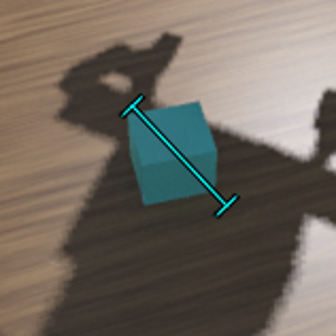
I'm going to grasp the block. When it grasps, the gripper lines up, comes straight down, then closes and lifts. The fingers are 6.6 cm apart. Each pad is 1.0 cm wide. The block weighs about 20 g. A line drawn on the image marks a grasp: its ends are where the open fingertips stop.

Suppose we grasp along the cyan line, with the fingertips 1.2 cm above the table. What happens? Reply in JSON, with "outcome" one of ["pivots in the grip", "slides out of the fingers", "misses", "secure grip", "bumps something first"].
{"outcome": "secure grip"}
